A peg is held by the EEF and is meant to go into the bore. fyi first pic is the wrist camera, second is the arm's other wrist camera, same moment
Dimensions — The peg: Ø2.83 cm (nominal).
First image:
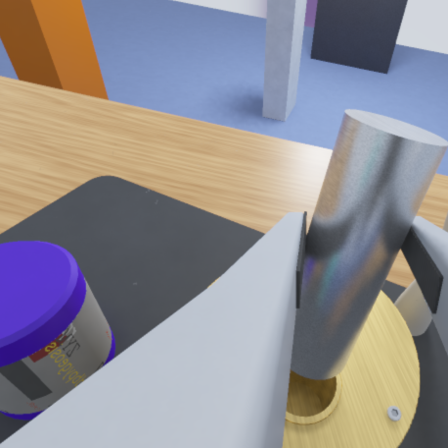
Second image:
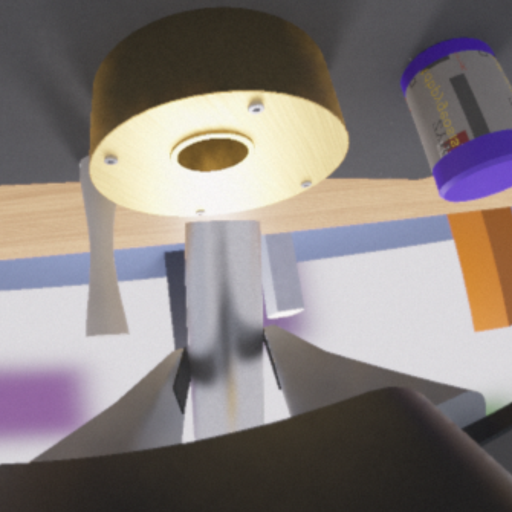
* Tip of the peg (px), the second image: (222, 222)
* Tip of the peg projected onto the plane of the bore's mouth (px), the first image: (302, 377)
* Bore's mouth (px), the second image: (212, 156)
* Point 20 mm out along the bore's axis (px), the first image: (309, 358)
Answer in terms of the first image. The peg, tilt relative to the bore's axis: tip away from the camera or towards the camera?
Towards
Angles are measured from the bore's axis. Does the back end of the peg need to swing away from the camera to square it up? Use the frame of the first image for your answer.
No
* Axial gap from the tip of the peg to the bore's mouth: 27 mm
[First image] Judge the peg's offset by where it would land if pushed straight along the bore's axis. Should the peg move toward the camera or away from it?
toward
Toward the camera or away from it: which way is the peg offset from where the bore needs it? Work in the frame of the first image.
Away
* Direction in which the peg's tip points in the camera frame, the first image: [-0.25, 0.85, 0.46]
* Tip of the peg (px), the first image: (311, 346)
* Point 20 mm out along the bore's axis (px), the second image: (219, 203)
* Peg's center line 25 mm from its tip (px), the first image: (330, 296)
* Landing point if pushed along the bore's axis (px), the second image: (214, 157)
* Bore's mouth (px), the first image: (303, 379)
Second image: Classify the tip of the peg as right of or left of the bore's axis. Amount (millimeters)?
0 mm
